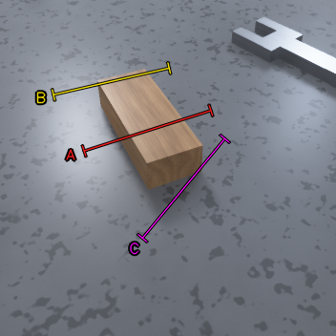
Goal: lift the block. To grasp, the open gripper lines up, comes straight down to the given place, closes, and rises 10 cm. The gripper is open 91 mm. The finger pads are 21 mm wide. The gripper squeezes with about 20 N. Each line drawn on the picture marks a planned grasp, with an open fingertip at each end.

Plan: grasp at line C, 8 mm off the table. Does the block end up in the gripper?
No
